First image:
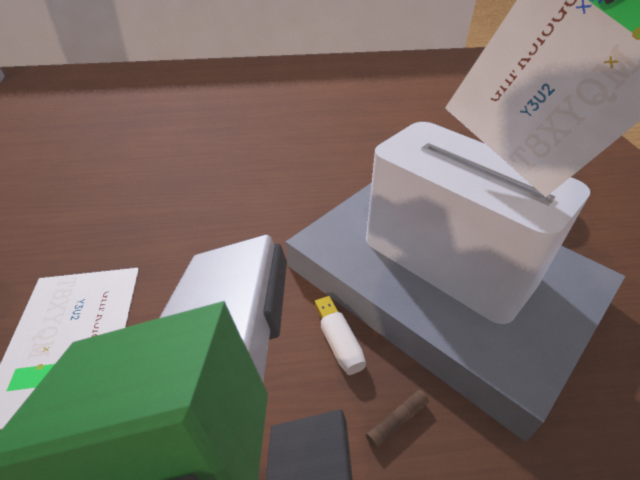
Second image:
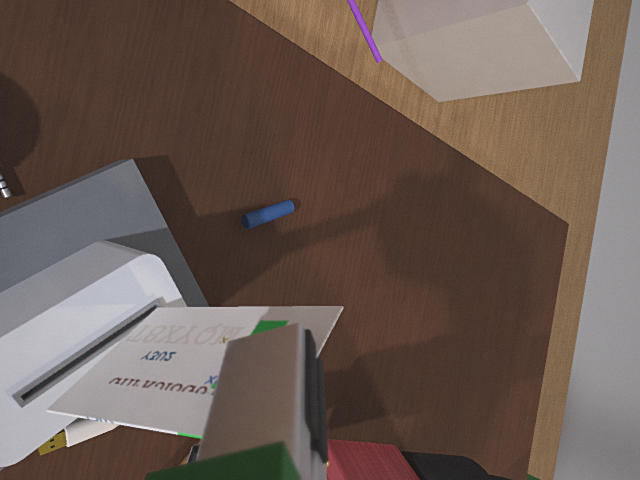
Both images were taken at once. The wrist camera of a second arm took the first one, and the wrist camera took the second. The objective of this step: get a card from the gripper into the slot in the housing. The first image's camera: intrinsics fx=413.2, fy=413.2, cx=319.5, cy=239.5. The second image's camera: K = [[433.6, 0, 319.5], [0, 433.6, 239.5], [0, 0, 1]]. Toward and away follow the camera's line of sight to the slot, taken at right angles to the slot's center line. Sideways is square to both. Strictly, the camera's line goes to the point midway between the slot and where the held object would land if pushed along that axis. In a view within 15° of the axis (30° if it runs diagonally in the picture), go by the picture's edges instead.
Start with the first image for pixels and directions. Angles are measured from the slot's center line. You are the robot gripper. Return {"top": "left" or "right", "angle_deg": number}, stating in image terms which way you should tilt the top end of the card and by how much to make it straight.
{"top": "left", "angle_deg": 20}
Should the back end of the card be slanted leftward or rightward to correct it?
It should be slanted leftward.
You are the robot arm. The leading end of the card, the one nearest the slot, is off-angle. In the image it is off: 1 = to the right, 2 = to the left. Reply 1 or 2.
2
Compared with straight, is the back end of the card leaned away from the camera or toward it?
Toward the camera
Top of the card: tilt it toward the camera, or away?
Away
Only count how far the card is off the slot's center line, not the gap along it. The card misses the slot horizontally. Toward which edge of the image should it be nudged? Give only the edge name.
left
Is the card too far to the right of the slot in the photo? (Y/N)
Y
